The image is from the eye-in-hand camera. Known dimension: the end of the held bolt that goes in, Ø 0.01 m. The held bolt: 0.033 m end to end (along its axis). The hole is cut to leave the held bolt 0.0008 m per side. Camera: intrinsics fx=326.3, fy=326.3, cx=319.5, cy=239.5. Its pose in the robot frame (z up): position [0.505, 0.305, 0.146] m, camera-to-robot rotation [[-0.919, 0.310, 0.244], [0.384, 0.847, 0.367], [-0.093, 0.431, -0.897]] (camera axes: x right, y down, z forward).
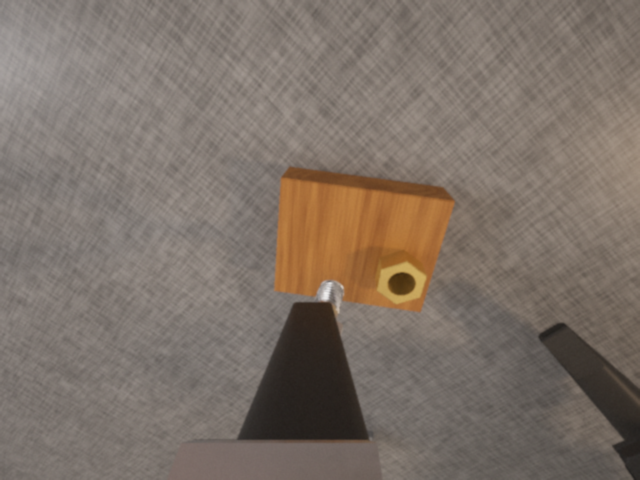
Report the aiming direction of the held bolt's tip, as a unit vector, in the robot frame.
[-0.13, 0.03, -0.99]

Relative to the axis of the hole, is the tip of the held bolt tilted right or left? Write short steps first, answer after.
Tip at (331,289)
10 mm back along its center line: (326,305)
If it were straight, that would be at (330,305)
The difference has a component of 3.6 px left
At about 2.73 px/mm, that's 3.6 / 2.73 = 1.3 mm
Its rear end leans asin(1.3 / 10) = 7° that way, so its tip points right
Answer: right

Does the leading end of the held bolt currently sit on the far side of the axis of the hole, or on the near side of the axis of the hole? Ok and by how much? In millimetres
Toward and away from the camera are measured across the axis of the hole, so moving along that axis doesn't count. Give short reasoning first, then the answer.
Tip at (331,289), hole at (401,284)
Gap along the axis ≈ 9.4 mm
Pushed straight in, it lands at (333,276)
Its miss has a component of 10.7 px to the near side
Scale that way ≈ 2.05 px/mm
Offset = 10.7 / 2.05 = 5.2 mm
Answer: near side, 5.2 mm

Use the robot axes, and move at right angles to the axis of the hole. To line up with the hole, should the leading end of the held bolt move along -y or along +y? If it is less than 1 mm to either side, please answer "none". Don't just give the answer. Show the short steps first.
Move right ≈ 27.8 mm, along [-0.96, 0.27, 0.00]
Move to the far side ≈ 5.2 mm, along [0.27, 0.96, 0.00]
y: 27.8 × 0.27 + 5.2 × 0.96 = 12.5 mm
Answer: +y

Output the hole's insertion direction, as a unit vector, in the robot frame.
[0.00, 0.00, -1.00]

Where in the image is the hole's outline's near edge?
(401,272)

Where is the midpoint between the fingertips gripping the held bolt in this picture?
(312,336)

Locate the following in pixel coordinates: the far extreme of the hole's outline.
(401,295)

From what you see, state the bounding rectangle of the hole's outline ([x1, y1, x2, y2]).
[387, 272, 415, 295]

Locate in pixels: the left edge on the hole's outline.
(387,284)

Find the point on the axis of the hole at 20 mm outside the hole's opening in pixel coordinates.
(408,315)

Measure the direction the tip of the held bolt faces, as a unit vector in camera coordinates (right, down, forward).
[0.22, -0.45, 0.87]
